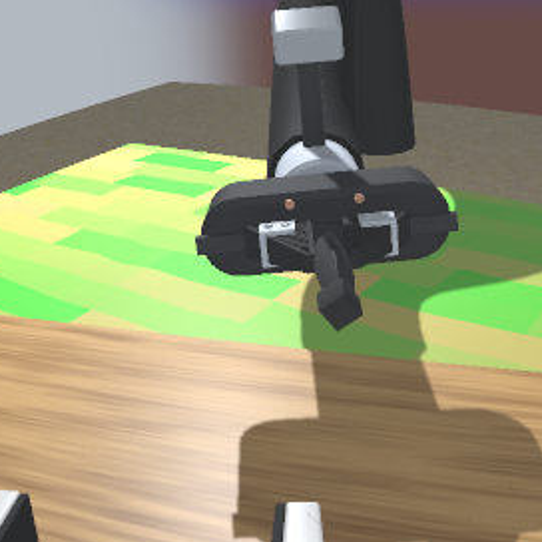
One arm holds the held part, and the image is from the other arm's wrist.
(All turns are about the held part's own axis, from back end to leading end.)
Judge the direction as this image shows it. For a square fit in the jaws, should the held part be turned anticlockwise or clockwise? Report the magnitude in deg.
clockwise, 32°
